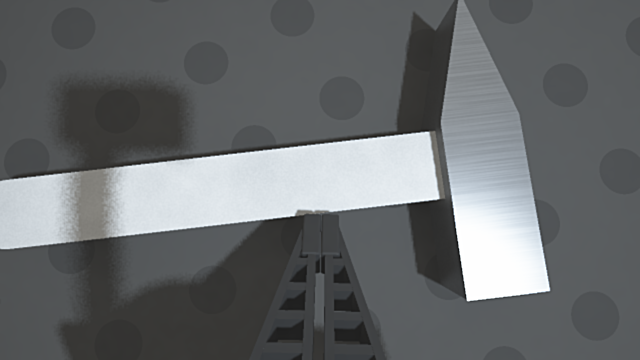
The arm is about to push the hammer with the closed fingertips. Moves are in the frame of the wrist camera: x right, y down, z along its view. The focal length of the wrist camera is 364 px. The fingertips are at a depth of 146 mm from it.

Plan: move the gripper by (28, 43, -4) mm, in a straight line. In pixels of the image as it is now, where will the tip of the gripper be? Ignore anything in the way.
(392, 337)

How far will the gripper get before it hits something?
All the way

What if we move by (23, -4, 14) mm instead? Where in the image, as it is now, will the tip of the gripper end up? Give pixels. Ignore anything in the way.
(373, 210)

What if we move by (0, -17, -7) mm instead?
(321, 182)
